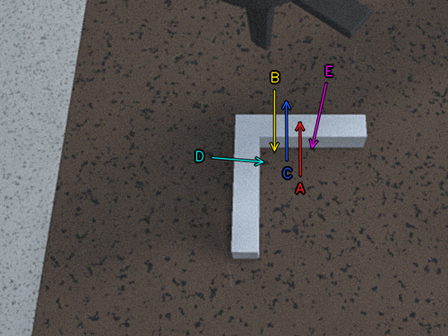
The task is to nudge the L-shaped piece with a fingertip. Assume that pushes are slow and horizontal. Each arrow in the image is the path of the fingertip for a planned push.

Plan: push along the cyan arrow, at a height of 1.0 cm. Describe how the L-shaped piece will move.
It slides along with almost no turn.
